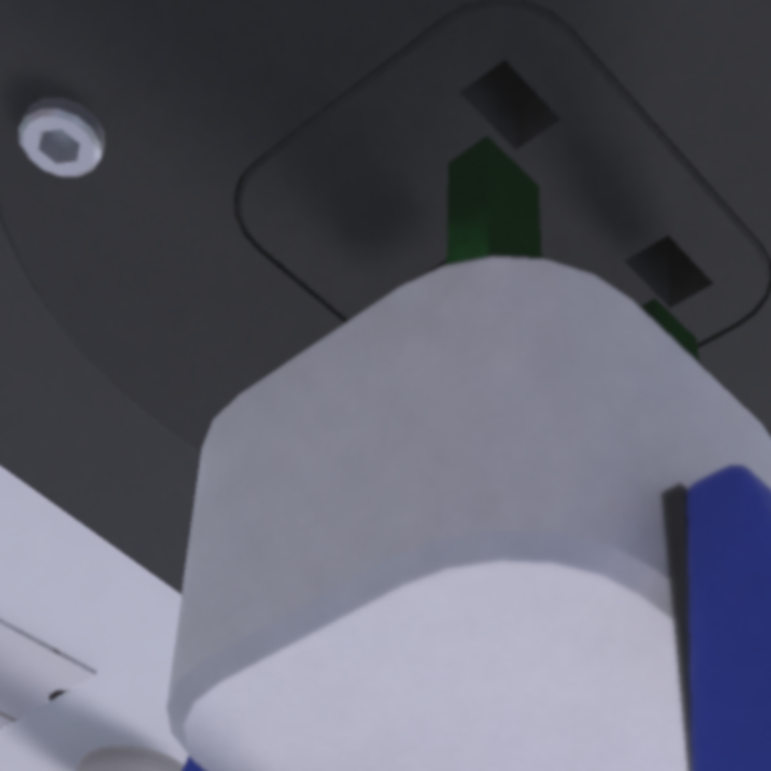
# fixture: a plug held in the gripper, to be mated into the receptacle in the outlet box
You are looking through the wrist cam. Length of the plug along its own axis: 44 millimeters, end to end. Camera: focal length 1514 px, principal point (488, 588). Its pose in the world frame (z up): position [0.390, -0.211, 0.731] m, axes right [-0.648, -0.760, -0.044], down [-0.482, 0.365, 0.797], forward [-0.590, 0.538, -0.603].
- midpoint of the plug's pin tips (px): (492, 307)
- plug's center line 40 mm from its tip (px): (497, 703)
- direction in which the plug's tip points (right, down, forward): [-0.01, -0.81, 0.59]
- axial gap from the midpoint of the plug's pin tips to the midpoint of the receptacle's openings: 0.60 cm
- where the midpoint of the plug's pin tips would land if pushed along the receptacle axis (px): (495, 260)
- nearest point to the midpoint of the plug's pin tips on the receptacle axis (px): (504, 294)
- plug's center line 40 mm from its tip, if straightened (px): (467, 697)

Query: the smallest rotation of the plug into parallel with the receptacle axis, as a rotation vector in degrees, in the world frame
[-2, 3, 0]

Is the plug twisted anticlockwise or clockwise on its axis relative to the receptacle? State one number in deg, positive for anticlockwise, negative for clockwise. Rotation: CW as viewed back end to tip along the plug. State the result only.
0

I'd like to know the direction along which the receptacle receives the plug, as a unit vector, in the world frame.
[0.00, 0.00, -1.00]

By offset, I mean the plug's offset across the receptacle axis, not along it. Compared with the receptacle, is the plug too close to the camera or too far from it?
Too far

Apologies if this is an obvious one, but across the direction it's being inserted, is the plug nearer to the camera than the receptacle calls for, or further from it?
further

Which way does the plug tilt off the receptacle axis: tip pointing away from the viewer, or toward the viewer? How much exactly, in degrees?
toward, 1°

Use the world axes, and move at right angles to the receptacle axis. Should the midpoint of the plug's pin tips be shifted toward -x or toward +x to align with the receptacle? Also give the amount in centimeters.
+x, 0.04 cm

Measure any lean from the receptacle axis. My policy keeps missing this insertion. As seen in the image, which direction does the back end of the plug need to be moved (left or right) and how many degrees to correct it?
Left, 3 degrees

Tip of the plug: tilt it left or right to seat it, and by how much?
Right by 3°

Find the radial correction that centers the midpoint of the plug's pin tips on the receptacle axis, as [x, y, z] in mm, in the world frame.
[0.4, -1.8, 0.0]

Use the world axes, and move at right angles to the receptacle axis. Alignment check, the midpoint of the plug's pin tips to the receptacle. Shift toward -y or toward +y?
-y
